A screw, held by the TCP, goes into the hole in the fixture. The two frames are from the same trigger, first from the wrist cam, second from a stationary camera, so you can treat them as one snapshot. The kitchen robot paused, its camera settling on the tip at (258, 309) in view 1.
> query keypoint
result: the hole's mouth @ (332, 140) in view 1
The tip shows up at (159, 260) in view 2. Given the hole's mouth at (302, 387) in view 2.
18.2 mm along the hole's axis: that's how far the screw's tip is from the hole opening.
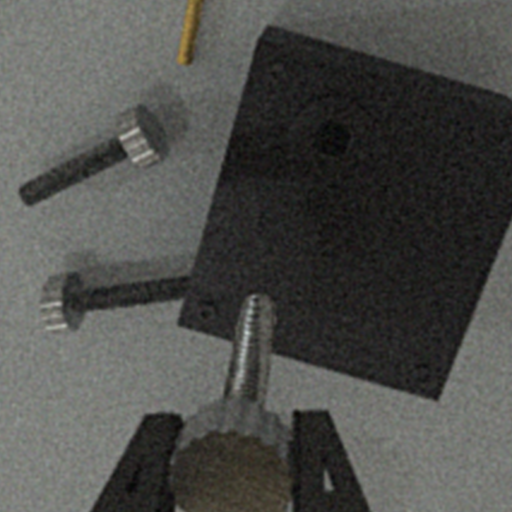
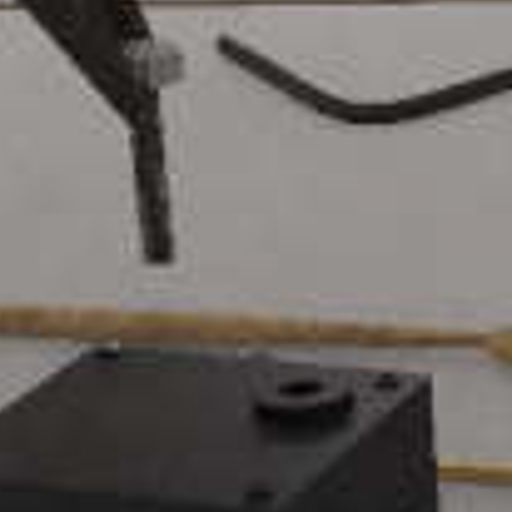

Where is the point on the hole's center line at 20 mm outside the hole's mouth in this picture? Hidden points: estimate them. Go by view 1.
(335, 176)
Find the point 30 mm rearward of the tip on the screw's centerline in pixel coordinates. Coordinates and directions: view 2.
(140, 85)
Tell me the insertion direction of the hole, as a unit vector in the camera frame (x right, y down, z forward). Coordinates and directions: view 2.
[0.07, 0.93, 0.35]
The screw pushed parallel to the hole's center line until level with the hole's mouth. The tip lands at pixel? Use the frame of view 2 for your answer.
(170, 363)
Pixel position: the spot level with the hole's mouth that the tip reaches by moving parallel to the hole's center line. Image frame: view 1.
(267, 258)
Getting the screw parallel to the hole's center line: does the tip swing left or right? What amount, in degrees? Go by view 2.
0°
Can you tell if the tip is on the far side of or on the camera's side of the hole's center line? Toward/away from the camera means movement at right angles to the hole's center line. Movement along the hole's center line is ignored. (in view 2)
Far side
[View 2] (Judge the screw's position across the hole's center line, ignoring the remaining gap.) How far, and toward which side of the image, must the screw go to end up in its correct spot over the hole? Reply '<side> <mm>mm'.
right 21.4mm
